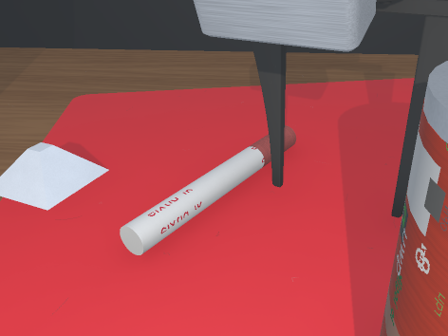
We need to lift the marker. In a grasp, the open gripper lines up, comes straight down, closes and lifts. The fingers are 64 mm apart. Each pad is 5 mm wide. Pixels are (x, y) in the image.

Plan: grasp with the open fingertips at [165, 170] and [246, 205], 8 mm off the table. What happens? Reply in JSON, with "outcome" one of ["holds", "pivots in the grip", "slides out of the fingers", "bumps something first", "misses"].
{"outcome": "holds"}
